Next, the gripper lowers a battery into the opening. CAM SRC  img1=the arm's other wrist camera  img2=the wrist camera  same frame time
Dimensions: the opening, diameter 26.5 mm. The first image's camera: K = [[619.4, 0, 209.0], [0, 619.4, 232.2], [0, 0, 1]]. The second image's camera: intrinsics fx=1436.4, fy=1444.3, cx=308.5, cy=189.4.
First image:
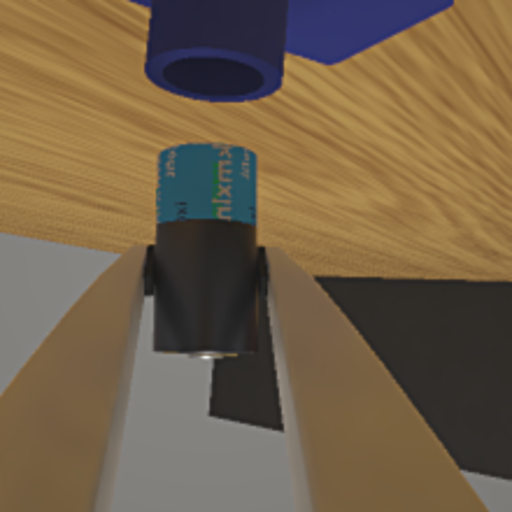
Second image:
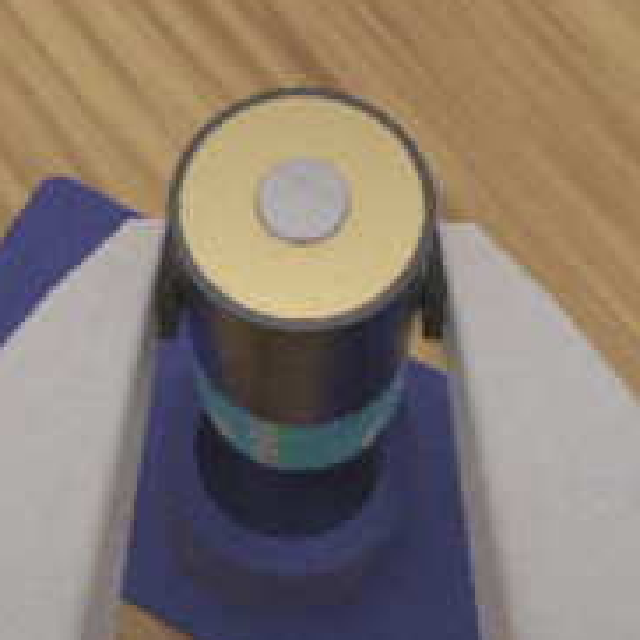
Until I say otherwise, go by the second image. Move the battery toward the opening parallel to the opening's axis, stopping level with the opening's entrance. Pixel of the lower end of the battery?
(289, 417)
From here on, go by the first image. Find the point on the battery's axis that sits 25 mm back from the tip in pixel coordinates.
(206, 252)
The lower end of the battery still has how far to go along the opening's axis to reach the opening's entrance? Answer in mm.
19.8 mm
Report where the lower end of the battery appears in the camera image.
(207, 156)
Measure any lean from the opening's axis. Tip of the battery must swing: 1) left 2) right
2
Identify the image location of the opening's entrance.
(213, 78)
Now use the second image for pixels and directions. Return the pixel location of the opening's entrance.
(289, 444)
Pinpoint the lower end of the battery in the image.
(300, 369)
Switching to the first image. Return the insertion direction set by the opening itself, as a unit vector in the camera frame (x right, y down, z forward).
[0.08, -0.99, 0.14]
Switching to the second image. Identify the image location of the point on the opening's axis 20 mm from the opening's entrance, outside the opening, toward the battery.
(301, 397)
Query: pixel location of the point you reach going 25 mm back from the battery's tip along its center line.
(301, 298)
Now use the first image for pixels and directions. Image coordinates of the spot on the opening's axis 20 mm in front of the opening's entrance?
(206, 153)
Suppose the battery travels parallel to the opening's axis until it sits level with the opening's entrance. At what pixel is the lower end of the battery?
(213, 83)
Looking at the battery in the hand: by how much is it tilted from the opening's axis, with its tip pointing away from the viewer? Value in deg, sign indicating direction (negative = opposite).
+1
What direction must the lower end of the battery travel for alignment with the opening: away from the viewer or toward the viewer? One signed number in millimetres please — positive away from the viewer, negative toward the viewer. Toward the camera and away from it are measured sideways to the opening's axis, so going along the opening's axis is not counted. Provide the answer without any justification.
-3.8
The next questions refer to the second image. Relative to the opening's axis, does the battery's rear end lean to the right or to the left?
left
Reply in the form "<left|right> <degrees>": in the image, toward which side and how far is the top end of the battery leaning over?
left 4
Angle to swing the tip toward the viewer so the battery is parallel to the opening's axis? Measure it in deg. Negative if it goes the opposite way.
+2
